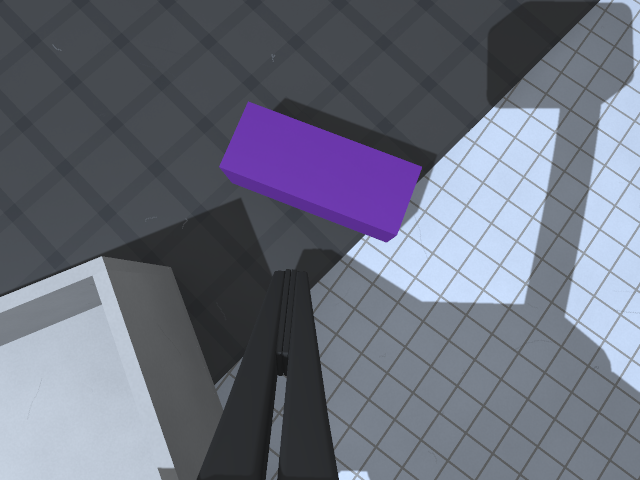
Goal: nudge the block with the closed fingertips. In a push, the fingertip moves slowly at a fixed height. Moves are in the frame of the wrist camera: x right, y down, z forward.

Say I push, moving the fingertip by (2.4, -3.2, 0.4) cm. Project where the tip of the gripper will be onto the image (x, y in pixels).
(354, 195)

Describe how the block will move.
It slides, and turns counterclockwise by about 20° (seen from above).

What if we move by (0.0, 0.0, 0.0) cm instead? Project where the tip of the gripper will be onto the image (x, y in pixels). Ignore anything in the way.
(291, 280)

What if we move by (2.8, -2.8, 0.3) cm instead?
(365, 205)

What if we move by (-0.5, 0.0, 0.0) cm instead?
(277, 280)
